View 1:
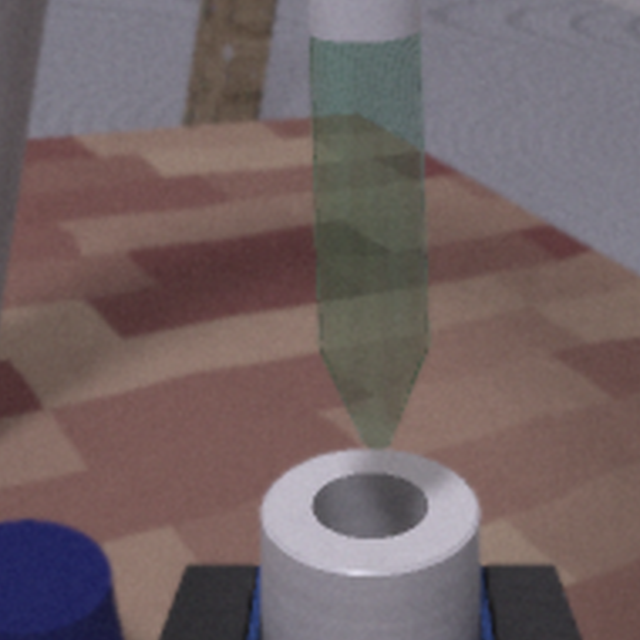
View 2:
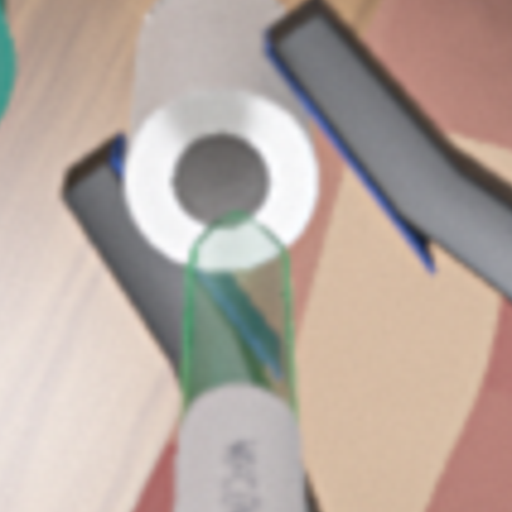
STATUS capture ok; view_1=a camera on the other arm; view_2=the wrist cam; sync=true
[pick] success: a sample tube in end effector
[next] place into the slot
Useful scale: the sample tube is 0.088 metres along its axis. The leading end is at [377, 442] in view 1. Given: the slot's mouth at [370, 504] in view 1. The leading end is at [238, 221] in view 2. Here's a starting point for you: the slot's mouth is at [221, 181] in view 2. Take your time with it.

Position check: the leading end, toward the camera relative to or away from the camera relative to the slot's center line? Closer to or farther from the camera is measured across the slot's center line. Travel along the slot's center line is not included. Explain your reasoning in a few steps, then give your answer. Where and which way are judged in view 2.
View 2: leading end at [238, 221], slot at [221, 181]
View 1: leading end at [377, 442], slot at [370, 504]
Let g be the gap along the axis, d the offset away from view 2's camera, and s the offset to the right in view 2
s ≈ 1.8 mm
In view 2 it looks 4.5 mm out along the axis: 0.41 g + 0.91 d - 0.01 s = 4.5
In view 1 it looks 5.7 mm out along the axis: 0.86 g - 0.41 d - 0.29 s = 5.7
Solving: g = 7.9 mm, d = 1.4 mm
Answer: Away

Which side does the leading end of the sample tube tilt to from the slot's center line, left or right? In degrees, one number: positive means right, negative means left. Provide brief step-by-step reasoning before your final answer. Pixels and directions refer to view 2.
Leading end at [238, 221]
50 mm back along its center line: [240, 485]
If it were straight, that would be at [248, 472]
The difference has a component of 9.3 px left
At about 11.12 px/mm, that's 9.3 / 11.12 = 0.8 mm
Its tail end leans asin(0.8 / 50) = 1° that way, so its leading end points right
Answer: 1

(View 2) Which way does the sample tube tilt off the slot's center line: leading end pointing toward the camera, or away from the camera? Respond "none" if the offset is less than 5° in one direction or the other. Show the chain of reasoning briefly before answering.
If it were straight, the sample tube would be seen about 25° from end-on
It's seen about 27° from end-on
Its tail end leans 27 - 25 = 2° away from the camera, so its leading end points toward the camera
Answer: none

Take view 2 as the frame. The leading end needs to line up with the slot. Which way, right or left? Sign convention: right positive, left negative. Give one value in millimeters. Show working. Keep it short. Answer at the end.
Leading end at [238, 221], slot at [221, 181]
Gap along the axis ≈ 7.9 mm
Pushed straight in, it lands at [236, 192]
Its miss has a component of 15.1 px right
Scale that way ≈ 8.32 px/mm
Offset = 15.1 / 8.32 = 1.8 mm
Answer: -1.8
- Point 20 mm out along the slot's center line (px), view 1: [370, 318]
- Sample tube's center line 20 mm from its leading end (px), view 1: [371, 253]
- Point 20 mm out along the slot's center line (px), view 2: [223, 259]
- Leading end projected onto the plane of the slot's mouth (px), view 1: [377, 516]

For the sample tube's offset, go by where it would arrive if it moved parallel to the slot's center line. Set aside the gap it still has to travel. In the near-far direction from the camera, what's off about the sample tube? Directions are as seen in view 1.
It's too near the camera.

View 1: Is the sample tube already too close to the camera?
Yes
